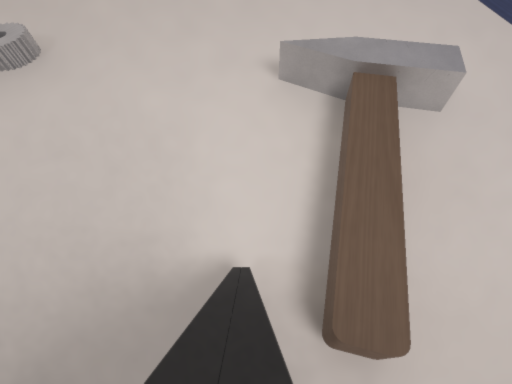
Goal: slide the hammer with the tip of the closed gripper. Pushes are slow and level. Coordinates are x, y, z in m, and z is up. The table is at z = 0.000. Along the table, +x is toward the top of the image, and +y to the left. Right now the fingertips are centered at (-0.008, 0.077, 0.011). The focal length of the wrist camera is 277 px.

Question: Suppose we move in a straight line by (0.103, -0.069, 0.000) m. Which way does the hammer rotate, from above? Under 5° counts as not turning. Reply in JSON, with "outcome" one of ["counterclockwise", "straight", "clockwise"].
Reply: {"outcome": "counterclockwise"}

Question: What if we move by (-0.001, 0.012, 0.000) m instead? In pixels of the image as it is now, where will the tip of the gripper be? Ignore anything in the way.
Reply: (213, 281)

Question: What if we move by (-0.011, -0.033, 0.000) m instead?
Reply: (322, 303)
